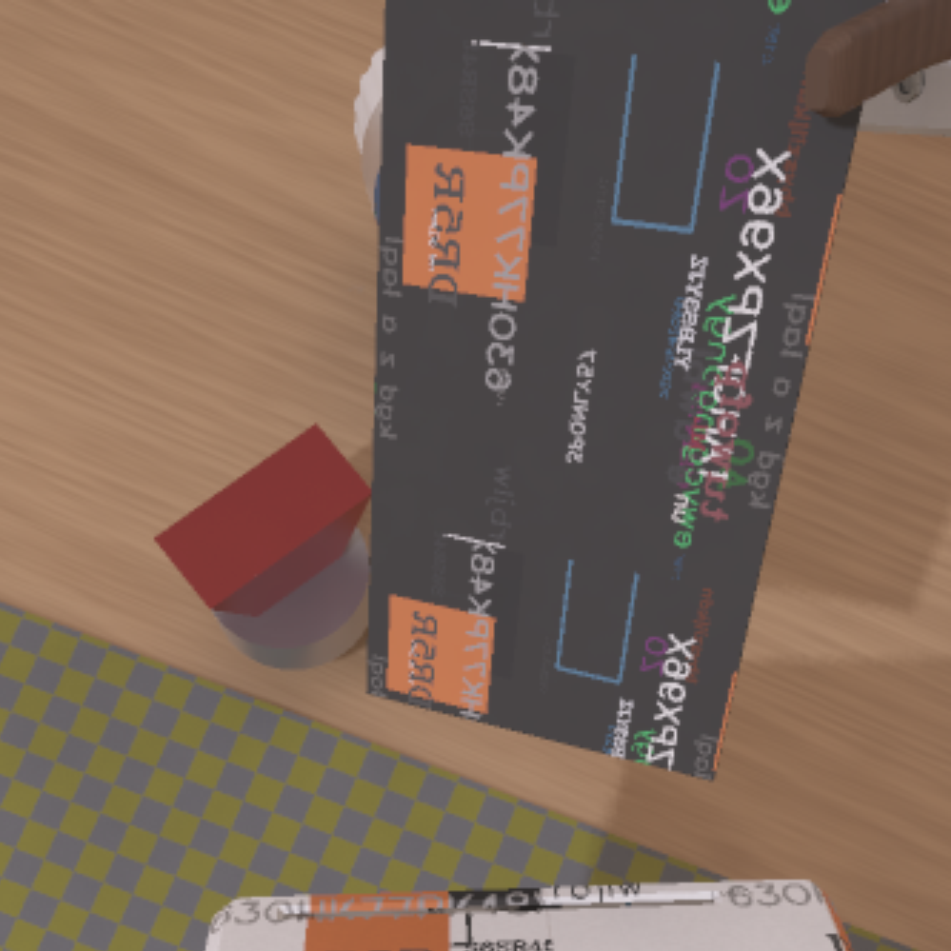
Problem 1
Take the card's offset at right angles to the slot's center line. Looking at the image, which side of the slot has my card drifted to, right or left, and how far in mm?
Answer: Right, 4 mm
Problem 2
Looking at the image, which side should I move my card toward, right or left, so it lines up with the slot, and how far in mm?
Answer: Left, 4 mm
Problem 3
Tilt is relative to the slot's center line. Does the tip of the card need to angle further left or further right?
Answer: Further right
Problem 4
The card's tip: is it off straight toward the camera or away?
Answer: Toward, by 9.6°.
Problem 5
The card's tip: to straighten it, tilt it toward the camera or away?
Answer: Away, by 9.6°.
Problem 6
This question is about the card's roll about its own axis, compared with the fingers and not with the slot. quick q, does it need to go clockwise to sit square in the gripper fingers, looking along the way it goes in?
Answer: yes
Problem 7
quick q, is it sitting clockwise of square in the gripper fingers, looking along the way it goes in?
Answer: no
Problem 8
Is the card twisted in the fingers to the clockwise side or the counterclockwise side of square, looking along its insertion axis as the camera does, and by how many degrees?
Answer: the counterclockwise side, 18.1 degrees
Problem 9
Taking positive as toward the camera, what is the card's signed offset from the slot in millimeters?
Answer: -33 mm
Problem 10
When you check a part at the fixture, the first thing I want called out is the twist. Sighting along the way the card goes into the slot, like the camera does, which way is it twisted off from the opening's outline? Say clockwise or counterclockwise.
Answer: clockwise
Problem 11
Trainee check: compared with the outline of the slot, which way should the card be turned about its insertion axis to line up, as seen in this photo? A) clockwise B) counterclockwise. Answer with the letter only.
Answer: B
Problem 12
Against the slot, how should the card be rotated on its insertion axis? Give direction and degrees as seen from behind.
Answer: Anticlockwise 26.1°
